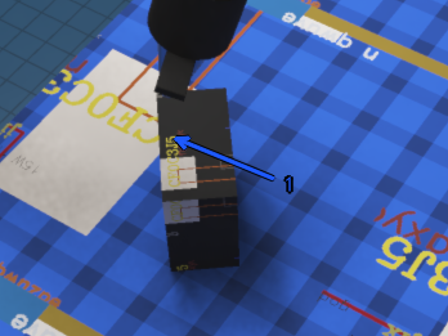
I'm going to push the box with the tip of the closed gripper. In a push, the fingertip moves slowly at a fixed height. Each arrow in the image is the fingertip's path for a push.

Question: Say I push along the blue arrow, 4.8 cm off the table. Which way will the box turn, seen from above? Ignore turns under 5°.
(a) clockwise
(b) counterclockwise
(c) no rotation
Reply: b
